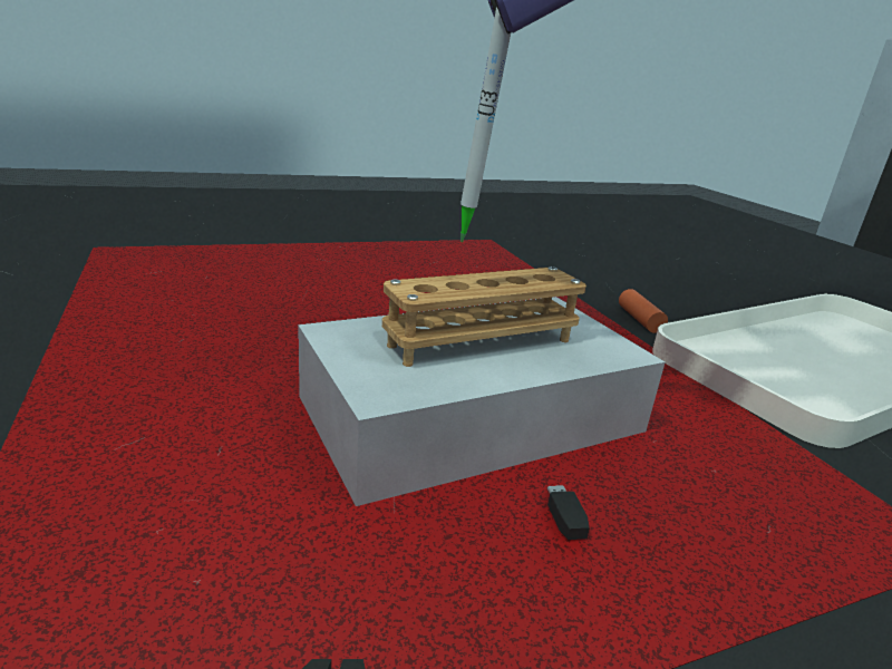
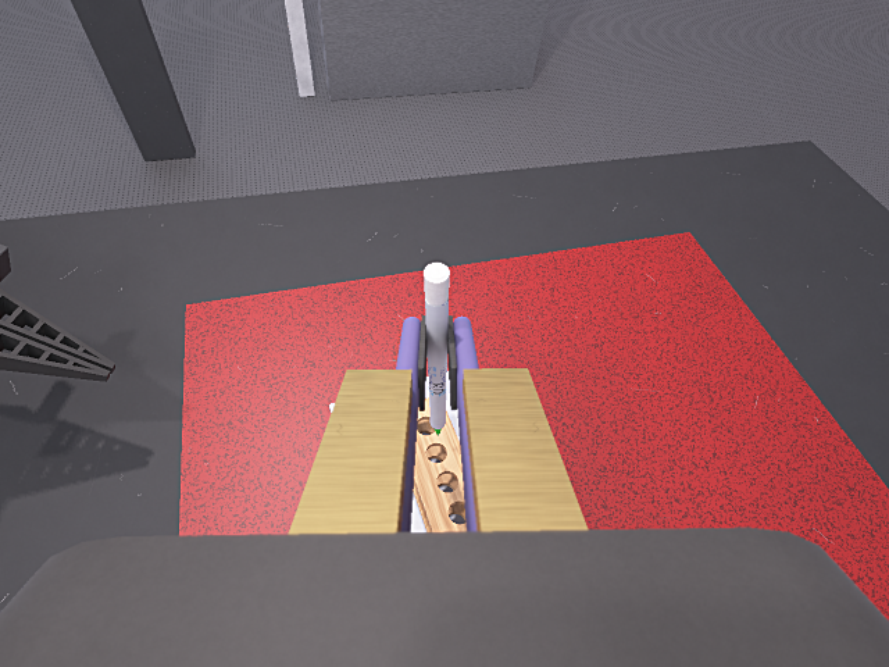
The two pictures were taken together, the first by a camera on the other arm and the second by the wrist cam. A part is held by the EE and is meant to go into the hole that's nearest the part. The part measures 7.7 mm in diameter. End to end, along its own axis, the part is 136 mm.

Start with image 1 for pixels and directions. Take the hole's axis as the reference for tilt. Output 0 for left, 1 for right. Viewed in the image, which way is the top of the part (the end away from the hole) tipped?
1
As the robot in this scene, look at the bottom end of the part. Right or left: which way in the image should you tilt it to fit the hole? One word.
right
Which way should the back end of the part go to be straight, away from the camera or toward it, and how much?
Away from the camera, 3 degrees.
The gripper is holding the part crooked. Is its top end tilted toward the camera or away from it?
toward
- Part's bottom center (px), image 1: (462, 242)
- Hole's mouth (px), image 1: (457, 285)
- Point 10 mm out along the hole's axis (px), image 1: (459, 266)
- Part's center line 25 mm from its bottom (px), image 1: (471, 190)
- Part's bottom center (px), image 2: (438, 435)
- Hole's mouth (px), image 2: (436, 452)
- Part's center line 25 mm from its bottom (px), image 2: (437, 416)
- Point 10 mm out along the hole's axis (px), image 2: (437, 445)
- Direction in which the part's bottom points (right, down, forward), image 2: [-0.01, 0.53, 0.85]
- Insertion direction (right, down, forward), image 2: [-0.08, 0.59, 0.80]
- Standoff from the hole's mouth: 0.0224 m
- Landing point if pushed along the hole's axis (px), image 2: (435, 452)
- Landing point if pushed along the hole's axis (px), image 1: (457, 286)
